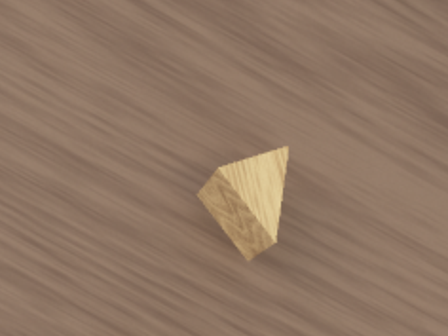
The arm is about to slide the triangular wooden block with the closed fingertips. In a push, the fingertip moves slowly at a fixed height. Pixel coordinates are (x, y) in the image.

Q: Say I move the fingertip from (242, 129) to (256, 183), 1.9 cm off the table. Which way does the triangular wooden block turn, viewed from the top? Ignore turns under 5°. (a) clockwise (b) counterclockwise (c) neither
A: a

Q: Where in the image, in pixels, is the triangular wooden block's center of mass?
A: (247, 199)

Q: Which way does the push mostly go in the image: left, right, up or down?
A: down
